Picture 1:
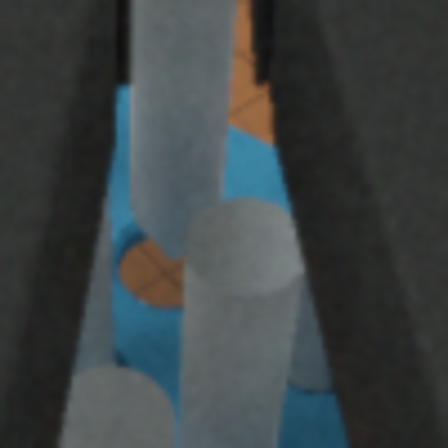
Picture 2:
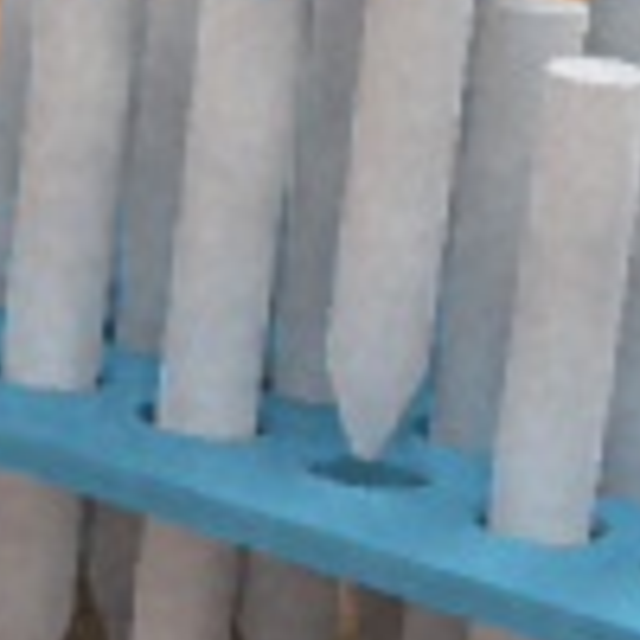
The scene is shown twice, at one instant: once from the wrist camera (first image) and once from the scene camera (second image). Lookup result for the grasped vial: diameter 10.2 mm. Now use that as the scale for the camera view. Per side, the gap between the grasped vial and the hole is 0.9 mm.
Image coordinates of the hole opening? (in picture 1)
(169, 259)
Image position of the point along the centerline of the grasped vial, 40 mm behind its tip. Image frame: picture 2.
(413, 61)
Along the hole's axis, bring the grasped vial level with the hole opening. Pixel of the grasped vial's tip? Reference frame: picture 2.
(363, 468)
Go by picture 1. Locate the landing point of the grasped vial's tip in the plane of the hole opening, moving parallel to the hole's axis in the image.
(174, 257)
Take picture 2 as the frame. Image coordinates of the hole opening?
(369, 467)
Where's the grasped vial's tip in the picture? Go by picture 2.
(365, 453)
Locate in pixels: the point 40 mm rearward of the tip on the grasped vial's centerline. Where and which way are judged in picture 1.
(183, 21)
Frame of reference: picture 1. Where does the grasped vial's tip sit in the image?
(174, 250)
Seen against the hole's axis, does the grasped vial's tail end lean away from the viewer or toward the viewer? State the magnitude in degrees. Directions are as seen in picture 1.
0 degrees
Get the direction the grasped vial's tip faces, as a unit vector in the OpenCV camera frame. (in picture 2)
[-0.08, 0.93, 0.35]
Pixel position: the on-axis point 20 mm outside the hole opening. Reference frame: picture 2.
(393, 274)
